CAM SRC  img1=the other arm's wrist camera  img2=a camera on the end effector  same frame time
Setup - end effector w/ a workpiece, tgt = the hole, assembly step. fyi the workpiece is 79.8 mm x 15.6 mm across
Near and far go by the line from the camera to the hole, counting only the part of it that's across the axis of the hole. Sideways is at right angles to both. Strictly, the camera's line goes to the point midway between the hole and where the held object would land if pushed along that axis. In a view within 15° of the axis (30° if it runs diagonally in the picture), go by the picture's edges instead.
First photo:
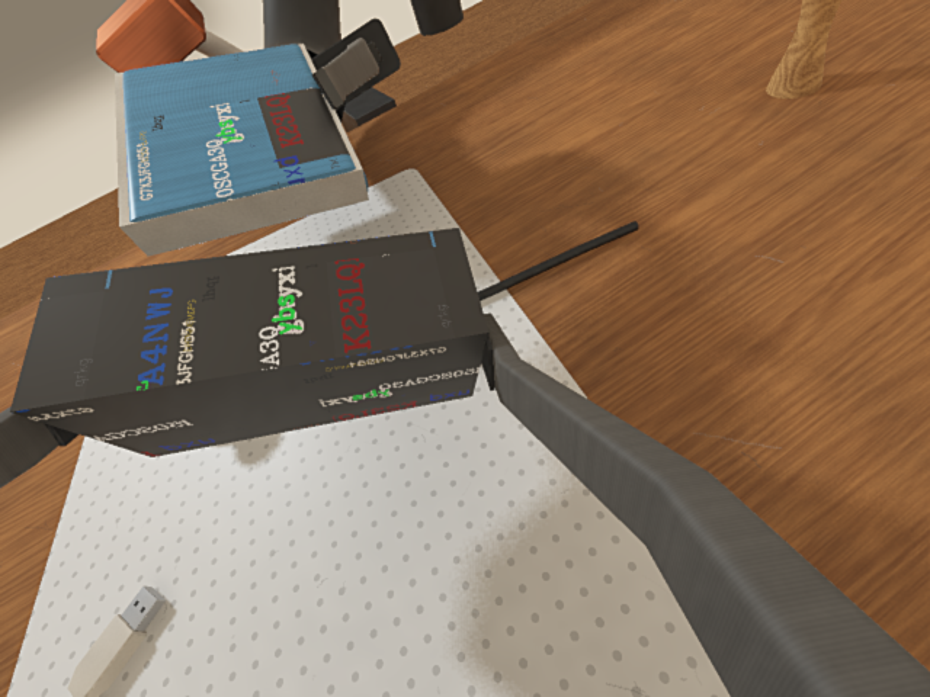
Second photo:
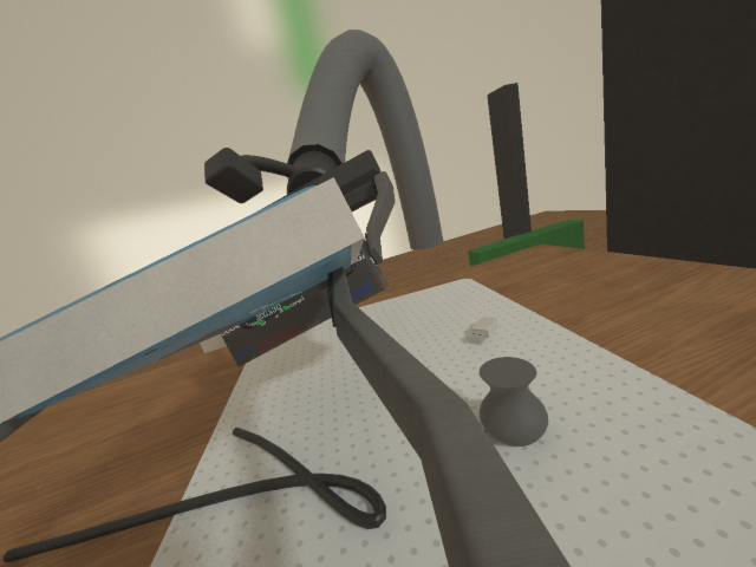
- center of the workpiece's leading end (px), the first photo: (258, 211)
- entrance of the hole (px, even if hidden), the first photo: (280, 290)
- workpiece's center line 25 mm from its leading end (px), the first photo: (247, 168)
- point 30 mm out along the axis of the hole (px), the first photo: (278, 220)
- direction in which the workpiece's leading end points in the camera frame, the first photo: [0.40, 0.81, -0.44]
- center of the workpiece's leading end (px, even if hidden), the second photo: (277, 286)
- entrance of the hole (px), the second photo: (292, 287)
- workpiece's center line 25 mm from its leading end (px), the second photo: (263, 288)
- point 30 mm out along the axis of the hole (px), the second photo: (270, 291)
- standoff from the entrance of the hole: 35.8 mm
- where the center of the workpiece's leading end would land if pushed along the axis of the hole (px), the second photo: (302, 283)
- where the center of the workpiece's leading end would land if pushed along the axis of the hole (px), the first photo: (259, 295)
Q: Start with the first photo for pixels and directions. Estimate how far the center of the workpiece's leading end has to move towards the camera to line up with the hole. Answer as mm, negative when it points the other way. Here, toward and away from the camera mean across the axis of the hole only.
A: 2.8
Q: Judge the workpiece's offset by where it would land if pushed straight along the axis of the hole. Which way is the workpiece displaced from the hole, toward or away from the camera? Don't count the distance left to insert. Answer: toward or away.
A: away
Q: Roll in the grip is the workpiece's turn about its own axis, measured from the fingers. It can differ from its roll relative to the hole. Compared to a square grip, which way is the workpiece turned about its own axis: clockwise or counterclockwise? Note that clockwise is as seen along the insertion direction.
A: counterclockwise
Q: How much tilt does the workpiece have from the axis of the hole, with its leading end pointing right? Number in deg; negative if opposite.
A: 8.9
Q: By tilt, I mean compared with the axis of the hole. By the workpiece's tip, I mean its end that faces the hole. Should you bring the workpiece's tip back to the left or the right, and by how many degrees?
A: The left, 8.9°
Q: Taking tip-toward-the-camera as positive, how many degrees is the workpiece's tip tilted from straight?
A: 6.7 degrees
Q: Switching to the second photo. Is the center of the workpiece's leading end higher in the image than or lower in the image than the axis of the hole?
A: higher
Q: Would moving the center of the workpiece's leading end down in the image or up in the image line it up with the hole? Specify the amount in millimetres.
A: 1.6 mm down
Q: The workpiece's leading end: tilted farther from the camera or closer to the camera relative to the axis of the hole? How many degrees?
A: 11.1° farther
